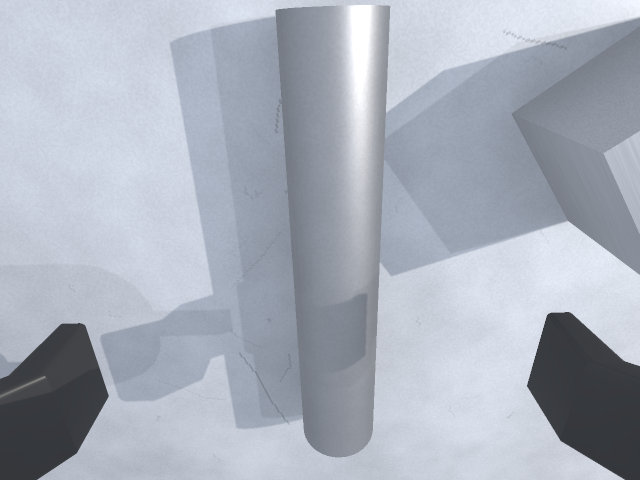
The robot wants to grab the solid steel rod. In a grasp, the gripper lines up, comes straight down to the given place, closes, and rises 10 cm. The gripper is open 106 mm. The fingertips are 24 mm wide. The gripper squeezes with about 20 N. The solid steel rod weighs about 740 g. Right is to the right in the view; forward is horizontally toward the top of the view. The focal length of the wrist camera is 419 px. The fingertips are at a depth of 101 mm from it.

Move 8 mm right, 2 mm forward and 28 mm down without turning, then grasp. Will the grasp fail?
Yes

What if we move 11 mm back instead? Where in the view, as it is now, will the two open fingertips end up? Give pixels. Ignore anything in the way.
(108, 396) and (526, 386)

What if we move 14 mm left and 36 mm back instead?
(79, 461) and (458, 451)

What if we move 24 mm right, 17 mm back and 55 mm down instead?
(239, 291) and (518, 285)

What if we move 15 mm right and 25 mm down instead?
(188, 302) and (547, 294)

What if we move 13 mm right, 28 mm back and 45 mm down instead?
(207, 333) and (495, 327)
